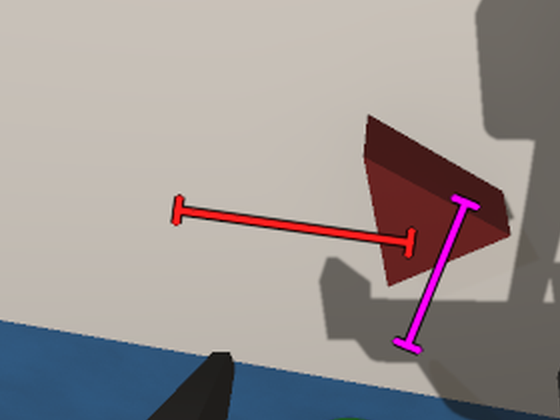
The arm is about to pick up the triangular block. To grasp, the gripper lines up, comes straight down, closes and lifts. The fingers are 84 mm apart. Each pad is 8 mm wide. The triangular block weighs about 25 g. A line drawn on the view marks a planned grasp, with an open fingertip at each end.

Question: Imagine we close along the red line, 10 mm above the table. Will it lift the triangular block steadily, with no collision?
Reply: No.
